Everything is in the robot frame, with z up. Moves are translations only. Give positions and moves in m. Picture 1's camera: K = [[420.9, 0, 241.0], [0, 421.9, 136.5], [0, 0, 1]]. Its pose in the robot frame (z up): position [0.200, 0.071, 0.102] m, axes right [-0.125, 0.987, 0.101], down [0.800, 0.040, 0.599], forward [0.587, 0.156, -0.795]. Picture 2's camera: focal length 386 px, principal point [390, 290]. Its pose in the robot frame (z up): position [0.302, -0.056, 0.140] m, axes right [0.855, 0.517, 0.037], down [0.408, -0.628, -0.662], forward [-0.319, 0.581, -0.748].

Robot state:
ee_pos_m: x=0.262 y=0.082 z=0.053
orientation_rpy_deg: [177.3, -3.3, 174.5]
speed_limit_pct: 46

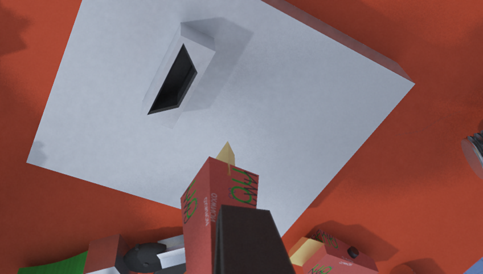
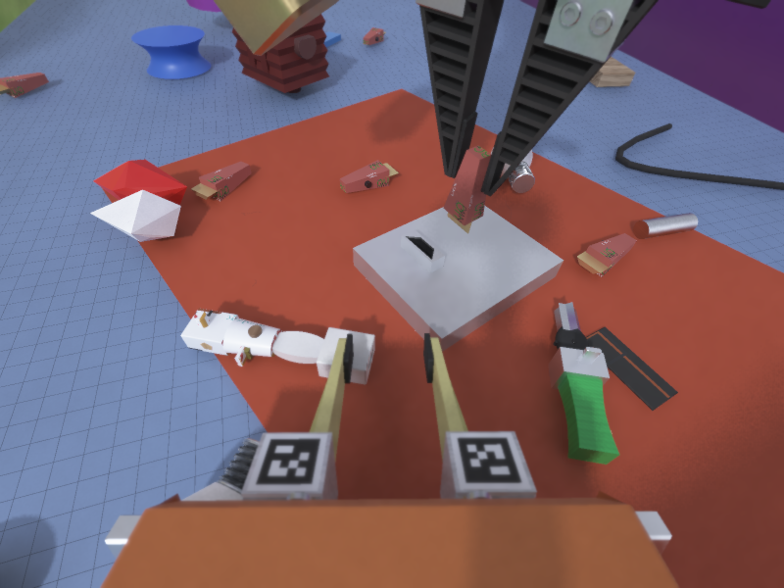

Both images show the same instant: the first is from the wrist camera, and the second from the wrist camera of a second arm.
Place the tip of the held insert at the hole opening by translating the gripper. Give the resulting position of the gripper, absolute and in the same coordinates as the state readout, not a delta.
x=0.250 y=0.072 z=0.041
